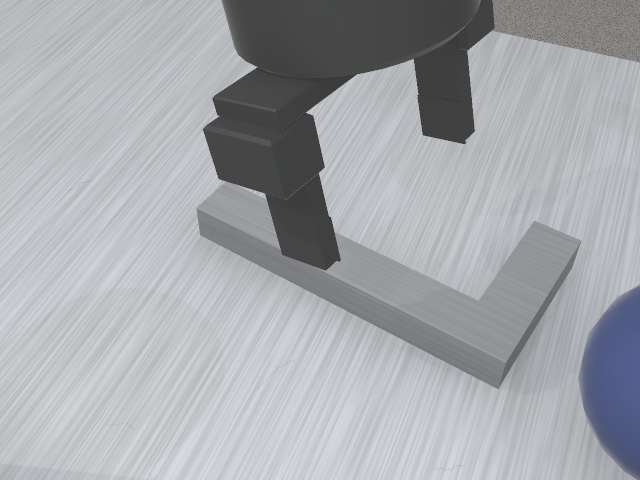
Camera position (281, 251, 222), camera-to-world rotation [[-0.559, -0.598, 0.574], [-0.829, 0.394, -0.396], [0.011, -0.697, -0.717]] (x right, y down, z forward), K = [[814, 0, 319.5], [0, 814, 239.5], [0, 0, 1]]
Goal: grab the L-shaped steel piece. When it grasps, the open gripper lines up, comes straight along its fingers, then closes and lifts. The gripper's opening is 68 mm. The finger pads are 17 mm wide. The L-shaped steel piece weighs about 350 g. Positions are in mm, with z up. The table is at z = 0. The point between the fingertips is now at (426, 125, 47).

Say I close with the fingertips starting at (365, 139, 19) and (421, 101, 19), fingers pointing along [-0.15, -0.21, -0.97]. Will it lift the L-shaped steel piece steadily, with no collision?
No
